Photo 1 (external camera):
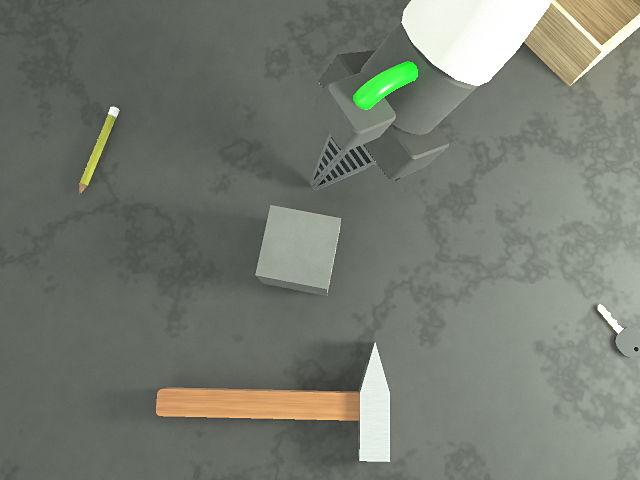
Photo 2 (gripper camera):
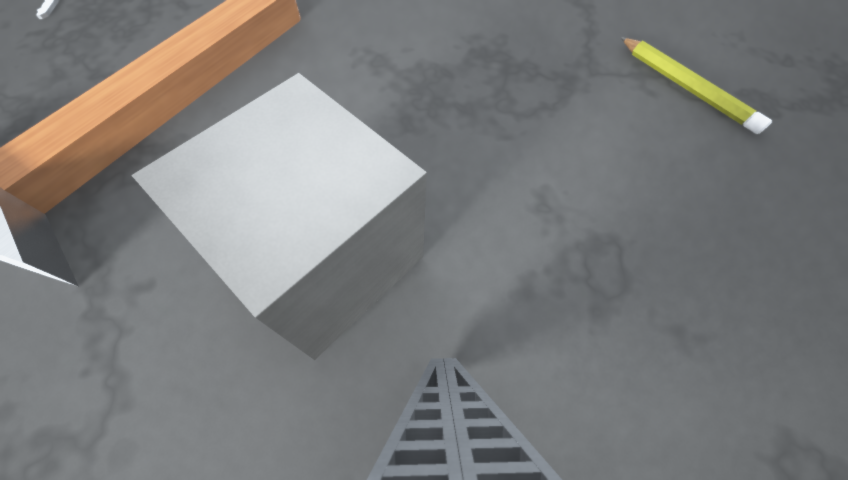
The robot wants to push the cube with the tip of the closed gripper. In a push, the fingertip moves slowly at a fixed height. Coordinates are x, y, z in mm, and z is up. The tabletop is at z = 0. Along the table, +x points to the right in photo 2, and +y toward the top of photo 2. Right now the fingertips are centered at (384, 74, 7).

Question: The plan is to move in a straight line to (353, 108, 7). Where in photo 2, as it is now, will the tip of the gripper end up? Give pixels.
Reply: (362, 282)

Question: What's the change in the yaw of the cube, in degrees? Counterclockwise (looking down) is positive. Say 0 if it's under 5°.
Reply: 0
